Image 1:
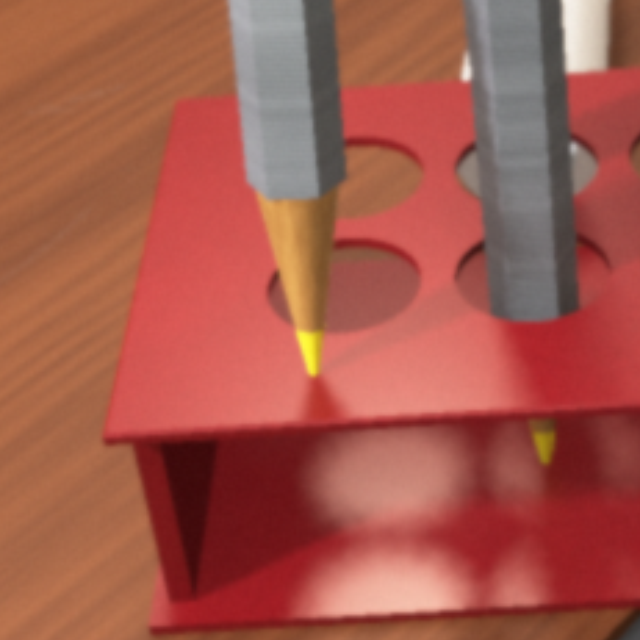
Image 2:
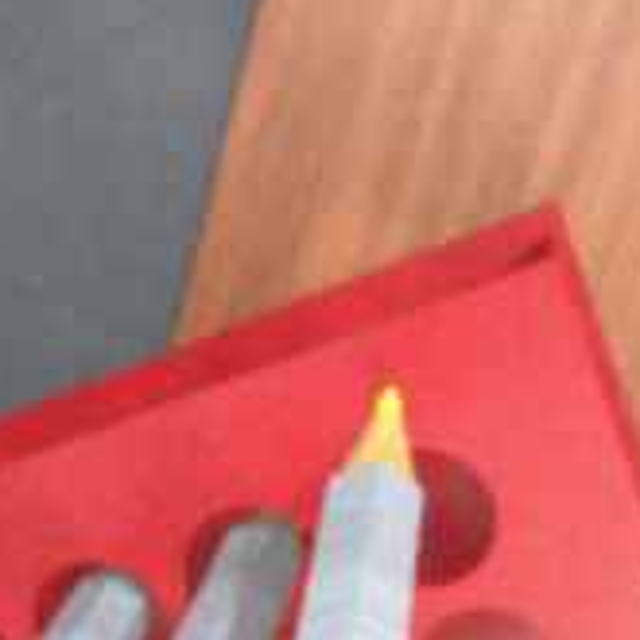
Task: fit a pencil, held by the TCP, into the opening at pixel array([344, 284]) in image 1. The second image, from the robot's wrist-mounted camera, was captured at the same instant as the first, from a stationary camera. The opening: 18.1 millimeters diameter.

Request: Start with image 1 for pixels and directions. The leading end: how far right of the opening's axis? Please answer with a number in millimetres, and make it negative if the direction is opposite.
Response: -4.8

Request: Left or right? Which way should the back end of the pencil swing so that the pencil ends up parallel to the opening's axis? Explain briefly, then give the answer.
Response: Leading end at (314, 372)
30 mm back along its center line: (292, 123)
If it were straight, that would be at (278, 146)
The difference has a component of 16.2 px right
At about 9.83 px/mm, that's 16.2 / 9.83 = 1.6 mm
Its back end leans asin(1.6 / 30) = 3° that way, so its leading end points left
=> left

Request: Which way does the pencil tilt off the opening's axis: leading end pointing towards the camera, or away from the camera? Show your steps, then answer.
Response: Leading end at (314, 372)
30 mm back along its center line: (292, 123)
If it were straight, that would be at (278, 146)
The difference has a component of 24.4 px away from the camera
At about 5.3 px/mm, that's 24.4 / 5.3 = 4.6 mm
Its back end leans asin(4.6 / 30) = 9° that way, so its leading end points towards the camera
=> towards

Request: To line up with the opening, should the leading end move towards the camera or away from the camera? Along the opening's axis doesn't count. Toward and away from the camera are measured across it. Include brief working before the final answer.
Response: Image 1: leading end at (314, 372), opening at (344, 284)
Image 2: leading end at (391, 394), opening at (421, 519)
Let g be the gap along the axis, d the offset away from image 1's camera, and s the offset to the right in image 1
s ≈ -4.8 mm
In image 1 it looks -9.1 mm out along the axis: 0.79 g + 0.61 d + 0.01 s = -9.1
In image 2 it looks -6.3 mm across the axis (right is positive): 0.66 d - 0.75 s = -6.3
Solving: g = 0.1 mm, d = -15.0 mm
=> away
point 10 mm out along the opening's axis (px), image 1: (334, 215)
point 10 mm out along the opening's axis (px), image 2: (413, 555)
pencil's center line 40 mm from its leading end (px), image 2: (358, 603)
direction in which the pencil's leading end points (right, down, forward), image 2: [0.10, -0.58, 0.81]
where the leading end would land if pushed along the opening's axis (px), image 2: (391, 393)
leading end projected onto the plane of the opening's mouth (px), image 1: (314, 374)

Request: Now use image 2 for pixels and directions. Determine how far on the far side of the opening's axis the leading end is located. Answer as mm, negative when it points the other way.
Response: -14.2

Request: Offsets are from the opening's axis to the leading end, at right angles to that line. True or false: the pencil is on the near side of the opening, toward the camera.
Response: True
